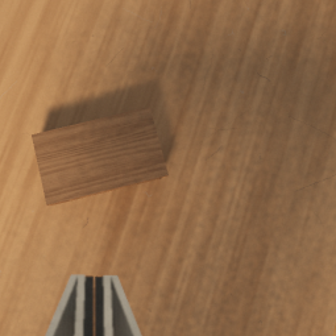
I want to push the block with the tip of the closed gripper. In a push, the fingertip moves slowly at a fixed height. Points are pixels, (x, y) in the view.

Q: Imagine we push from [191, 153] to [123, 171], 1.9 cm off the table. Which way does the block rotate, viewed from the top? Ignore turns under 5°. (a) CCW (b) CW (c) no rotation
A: b

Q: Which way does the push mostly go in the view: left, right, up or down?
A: left
